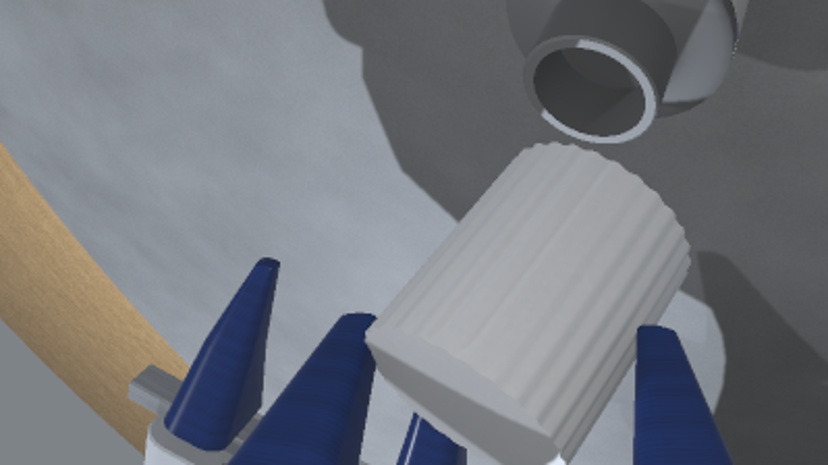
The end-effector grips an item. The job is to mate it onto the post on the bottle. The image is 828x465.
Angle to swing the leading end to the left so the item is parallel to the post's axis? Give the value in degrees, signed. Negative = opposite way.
+13
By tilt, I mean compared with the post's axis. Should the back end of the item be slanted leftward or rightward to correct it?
It should be slanted rightward.
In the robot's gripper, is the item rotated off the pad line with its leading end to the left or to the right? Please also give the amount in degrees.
26° right
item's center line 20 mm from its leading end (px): [512, 338]
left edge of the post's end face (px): [525, 67]
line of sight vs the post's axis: 45°
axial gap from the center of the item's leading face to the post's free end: 22.9 mm
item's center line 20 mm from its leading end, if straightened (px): [548, 351]
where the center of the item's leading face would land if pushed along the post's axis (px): [641, 104]
